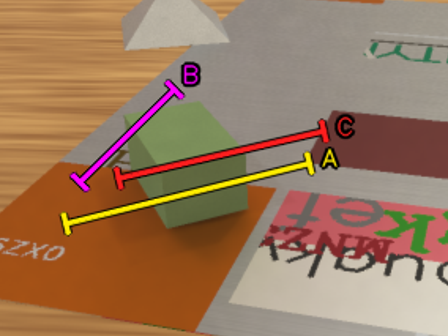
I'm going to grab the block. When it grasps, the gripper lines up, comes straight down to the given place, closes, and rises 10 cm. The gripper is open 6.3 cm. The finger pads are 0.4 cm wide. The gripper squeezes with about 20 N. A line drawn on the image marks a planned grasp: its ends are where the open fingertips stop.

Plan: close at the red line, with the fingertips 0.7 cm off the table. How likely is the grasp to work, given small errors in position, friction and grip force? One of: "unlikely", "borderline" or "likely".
likely
